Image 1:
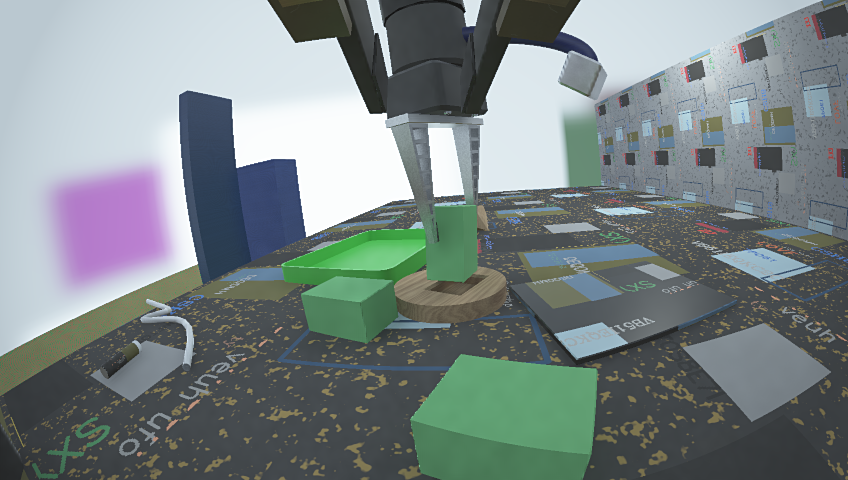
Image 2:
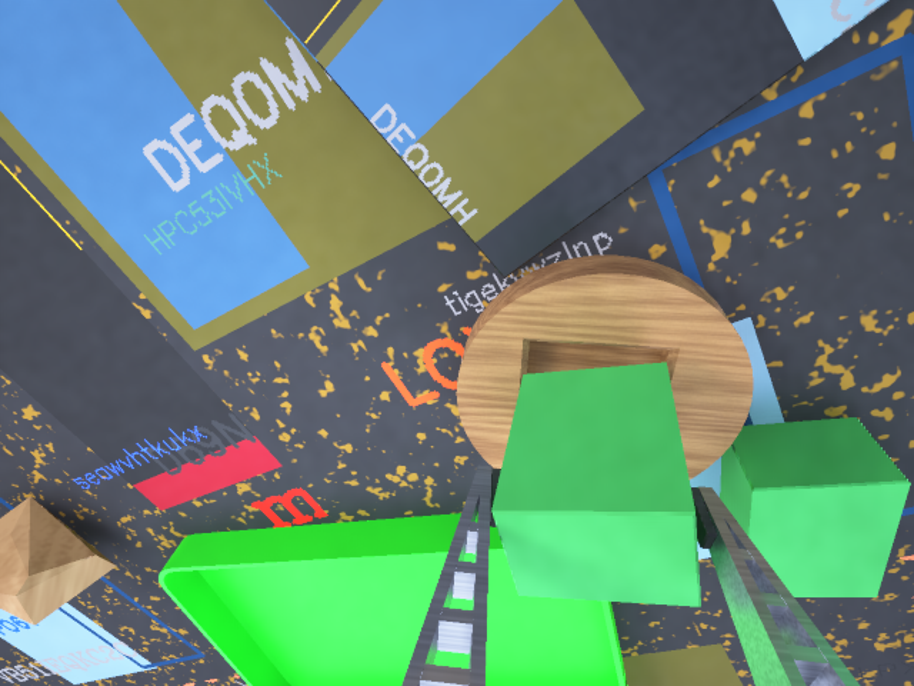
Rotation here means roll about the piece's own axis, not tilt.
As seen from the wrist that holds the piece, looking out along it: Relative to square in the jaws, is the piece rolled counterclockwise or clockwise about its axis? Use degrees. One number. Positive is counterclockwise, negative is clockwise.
18
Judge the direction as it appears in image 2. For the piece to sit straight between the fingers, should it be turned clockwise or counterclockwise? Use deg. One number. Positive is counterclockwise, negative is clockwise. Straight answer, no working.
-18
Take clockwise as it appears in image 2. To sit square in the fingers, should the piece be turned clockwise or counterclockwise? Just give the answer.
clockwise
